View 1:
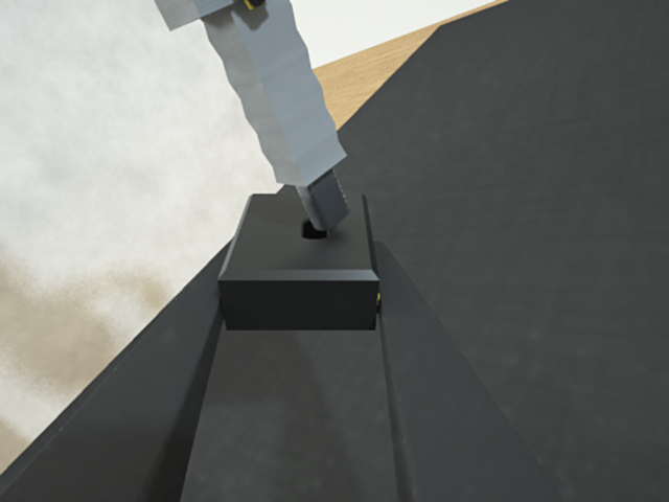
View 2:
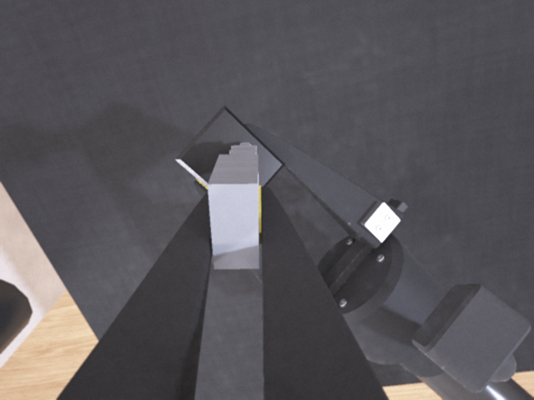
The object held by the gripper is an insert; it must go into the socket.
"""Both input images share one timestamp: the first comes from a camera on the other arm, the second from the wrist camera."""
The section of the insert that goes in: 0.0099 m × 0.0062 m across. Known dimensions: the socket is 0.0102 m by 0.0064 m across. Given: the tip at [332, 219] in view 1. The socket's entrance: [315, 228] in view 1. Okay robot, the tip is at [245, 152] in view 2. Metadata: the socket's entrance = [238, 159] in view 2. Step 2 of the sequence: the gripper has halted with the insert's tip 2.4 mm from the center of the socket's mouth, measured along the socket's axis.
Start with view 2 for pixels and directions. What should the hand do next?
Tilt the insert's rear end 12.8° right and 15.3° up in the image, pivoting on its tip. Turn it 45.0° counterclockwise, as seen from its rear end. Shift the insert 3 mm left and 3 mm down in the image. Then push it straight in.
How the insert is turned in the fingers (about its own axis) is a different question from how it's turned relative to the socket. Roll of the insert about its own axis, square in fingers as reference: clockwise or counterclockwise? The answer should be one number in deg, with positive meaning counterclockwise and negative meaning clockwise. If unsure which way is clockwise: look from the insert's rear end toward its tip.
0.0
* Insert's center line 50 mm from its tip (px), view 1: [245, 11]
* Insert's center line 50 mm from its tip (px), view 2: [240, 188]
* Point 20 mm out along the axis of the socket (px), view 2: [246, 159]
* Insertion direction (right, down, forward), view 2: [-0.24, -0.13, 0.96]
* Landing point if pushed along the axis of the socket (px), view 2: [244, 152]
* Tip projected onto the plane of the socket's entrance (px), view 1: [332, 227]
